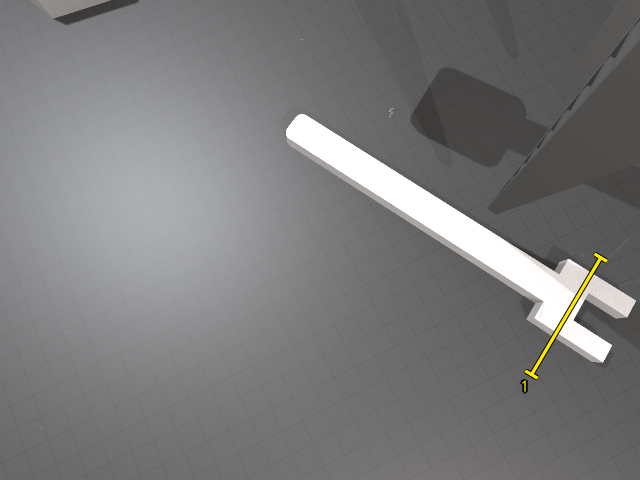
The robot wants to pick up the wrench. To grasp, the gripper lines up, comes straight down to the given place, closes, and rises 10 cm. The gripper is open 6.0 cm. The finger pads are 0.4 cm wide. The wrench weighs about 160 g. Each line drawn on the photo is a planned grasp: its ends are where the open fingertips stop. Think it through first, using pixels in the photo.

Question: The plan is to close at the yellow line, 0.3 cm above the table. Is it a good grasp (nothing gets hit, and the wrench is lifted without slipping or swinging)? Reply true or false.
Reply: Open fingertips: (531, 374) and (600, 257)
Way in: clear.
The fingers overlap it by 0.5 cm from their tips.
Width at the pads: 2.9 cm
Once gripped, the pads press on it head-on.
Weight: about 160 g
Center of mass: (460, 233), 5.6 cm horizontally from the middle of where it's gripped
The pads can hold that.
Answer: true
